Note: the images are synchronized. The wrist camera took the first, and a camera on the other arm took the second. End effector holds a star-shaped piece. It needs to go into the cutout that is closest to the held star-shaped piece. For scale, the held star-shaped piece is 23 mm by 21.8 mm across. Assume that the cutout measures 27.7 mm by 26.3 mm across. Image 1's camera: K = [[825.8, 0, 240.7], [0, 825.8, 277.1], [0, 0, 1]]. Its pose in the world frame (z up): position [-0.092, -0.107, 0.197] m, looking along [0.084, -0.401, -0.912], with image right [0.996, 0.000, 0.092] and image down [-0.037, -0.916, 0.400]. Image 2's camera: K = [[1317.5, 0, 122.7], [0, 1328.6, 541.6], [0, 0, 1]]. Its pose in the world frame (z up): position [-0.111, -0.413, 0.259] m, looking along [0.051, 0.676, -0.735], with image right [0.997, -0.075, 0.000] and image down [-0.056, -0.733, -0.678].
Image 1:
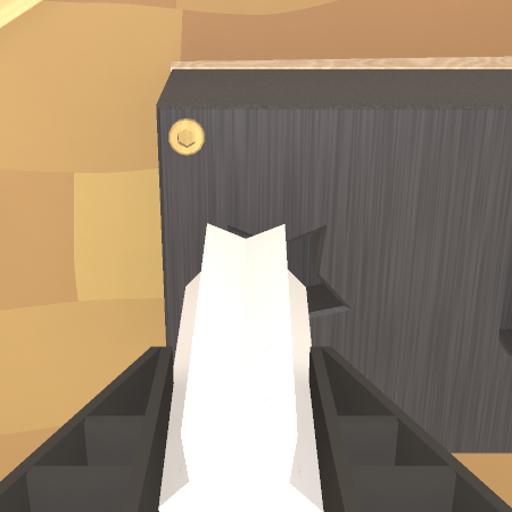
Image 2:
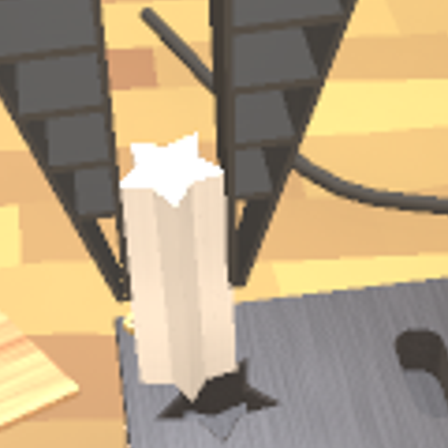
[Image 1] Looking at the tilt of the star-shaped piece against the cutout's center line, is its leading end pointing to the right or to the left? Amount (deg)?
Right, 1 degree
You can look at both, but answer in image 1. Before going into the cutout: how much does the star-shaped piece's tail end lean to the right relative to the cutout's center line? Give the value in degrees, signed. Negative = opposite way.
-1
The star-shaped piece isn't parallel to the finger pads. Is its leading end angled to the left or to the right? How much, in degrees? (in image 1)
Right, 1 degree
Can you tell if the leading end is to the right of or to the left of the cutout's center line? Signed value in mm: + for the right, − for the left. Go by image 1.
-5.6
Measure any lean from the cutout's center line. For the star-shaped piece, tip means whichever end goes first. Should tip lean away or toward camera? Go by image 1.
away
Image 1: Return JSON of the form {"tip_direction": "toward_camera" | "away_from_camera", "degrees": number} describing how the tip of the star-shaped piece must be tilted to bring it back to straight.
{"tip_direction": "away_from_camera", "degrees": 6}
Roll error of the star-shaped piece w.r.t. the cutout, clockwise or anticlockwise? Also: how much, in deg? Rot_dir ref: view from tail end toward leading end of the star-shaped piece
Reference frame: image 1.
0 degrees
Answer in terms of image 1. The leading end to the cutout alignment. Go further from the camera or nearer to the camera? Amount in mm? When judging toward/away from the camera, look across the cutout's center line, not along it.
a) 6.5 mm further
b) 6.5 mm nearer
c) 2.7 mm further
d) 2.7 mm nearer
a
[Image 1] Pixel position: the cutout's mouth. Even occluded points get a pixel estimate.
(275, 287)
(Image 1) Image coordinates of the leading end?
(245, 270)
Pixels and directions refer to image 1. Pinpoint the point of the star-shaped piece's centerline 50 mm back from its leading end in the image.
(240, 450)
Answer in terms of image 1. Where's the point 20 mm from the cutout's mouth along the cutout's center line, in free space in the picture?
(280, 333)
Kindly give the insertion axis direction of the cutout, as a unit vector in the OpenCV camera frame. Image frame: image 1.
[0.00, -0.40, 0.92]
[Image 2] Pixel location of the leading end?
(186, 365)
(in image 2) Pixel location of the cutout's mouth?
(215, 397)
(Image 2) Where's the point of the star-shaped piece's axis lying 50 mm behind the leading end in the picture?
(171, 199)
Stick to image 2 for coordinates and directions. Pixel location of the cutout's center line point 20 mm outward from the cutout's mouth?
(212, 331)
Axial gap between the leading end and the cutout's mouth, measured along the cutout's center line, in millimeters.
5.9 mm
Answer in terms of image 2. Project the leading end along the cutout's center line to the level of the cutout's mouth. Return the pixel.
(188, 383)
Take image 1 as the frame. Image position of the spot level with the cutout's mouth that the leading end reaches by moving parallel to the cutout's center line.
(245, 258)
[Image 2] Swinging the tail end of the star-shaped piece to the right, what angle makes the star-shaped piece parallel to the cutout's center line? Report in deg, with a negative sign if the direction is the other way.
1
